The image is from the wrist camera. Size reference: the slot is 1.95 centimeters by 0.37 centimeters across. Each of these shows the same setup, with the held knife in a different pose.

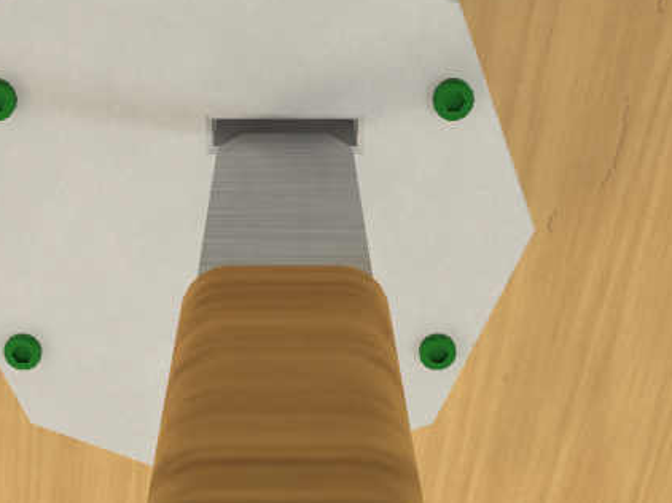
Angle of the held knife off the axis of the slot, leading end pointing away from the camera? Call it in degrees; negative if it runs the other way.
0
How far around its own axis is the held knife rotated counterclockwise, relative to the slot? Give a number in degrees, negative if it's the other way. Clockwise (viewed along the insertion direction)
0

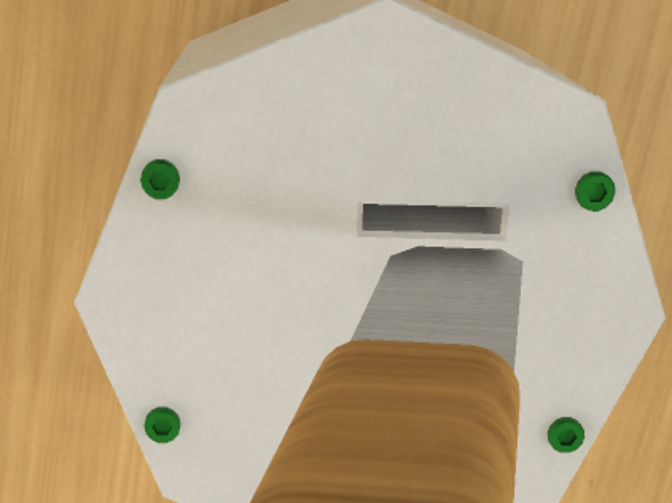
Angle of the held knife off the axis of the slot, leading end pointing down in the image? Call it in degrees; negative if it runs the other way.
0
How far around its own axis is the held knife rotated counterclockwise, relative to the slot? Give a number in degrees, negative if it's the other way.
2

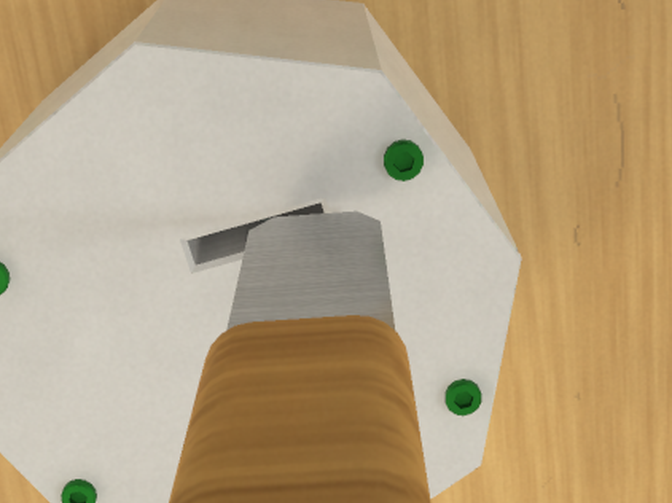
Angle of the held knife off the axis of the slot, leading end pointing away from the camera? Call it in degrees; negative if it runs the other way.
2
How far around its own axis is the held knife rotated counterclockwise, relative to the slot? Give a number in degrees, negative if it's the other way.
-12

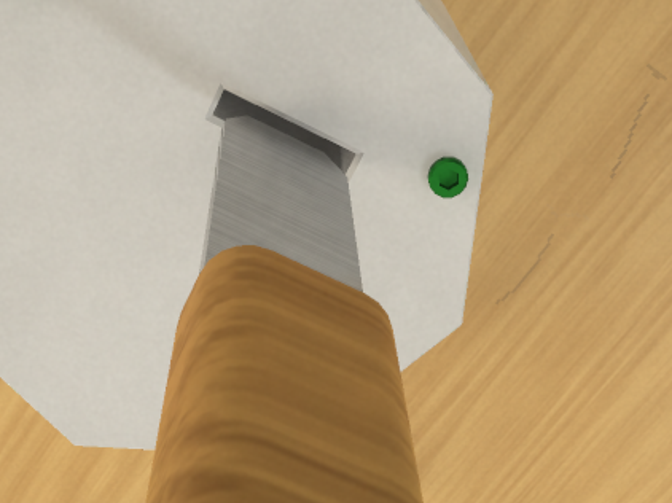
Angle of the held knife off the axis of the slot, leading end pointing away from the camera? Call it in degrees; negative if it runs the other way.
0
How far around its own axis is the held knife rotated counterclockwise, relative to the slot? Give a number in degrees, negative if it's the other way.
0
